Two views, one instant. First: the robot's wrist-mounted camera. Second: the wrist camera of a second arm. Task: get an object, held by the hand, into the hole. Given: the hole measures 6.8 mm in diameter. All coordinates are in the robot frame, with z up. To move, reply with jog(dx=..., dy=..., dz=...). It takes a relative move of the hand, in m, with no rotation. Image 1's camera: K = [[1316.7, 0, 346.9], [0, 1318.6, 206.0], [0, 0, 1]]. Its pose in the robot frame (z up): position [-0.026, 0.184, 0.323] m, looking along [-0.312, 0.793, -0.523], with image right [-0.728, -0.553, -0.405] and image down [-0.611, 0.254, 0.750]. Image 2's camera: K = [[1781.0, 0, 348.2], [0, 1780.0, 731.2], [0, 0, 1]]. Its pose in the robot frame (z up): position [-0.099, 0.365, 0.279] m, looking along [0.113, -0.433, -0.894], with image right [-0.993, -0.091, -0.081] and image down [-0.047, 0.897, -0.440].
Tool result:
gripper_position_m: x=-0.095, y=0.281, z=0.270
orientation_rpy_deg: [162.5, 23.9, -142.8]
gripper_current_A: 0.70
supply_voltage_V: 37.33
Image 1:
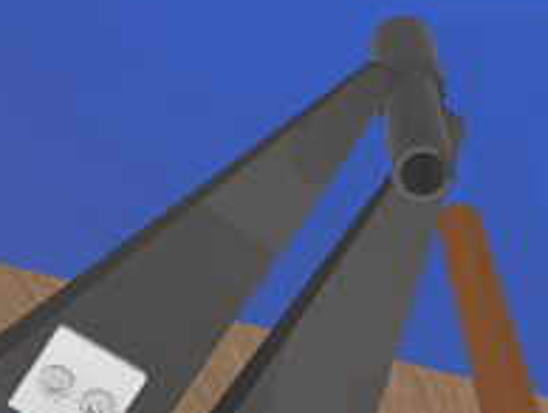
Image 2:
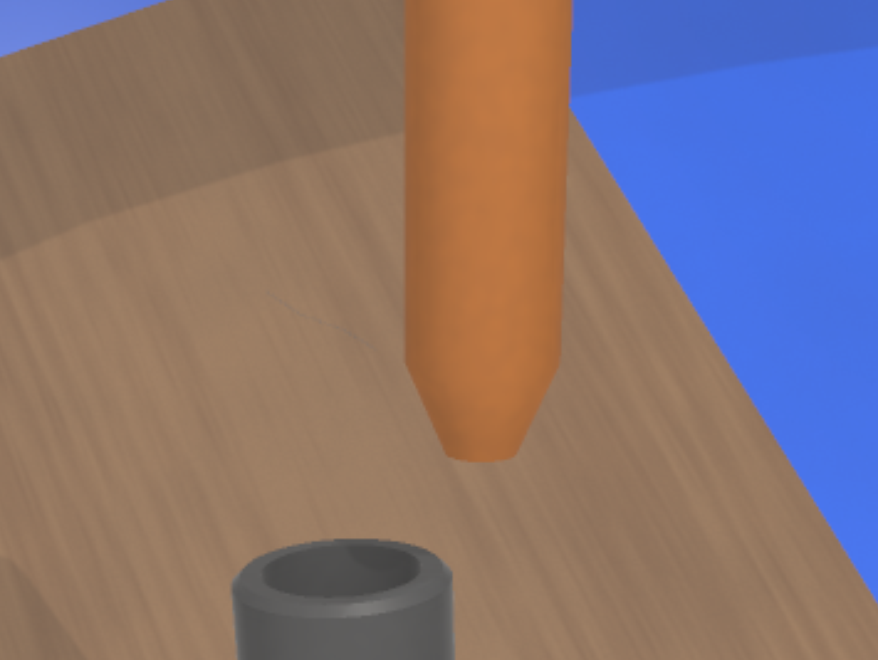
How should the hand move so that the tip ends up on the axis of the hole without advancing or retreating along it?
jog(dx=0.006, dy=0.000, dz=0.000)

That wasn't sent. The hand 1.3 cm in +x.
jog(dx=0.013, dy=0.000, dz=0.000)
